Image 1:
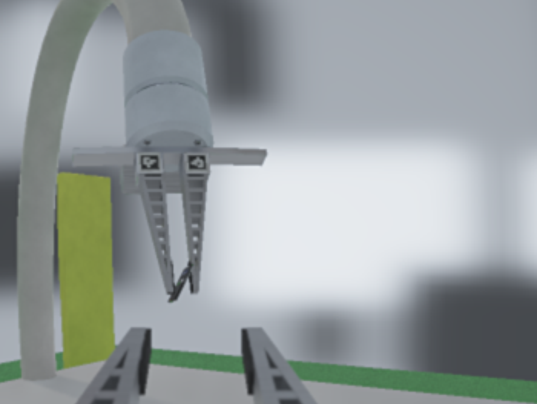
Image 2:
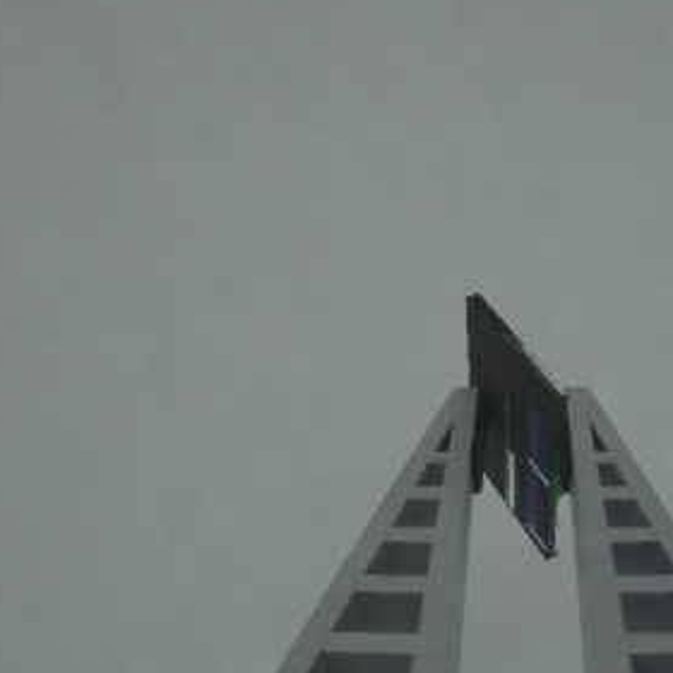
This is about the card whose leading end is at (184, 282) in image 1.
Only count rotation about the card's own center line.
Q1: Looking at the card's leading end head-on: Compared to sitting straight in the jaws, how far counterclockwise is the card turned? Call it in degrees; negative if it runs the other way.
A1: -29

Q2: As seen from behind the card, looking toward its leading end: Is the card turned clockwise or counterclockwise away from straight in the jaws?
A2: counterclockwise

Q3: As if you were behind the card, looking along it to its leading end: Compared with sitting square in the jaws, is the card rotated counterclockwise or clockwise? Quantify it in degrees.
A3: counterclockwise, 29°
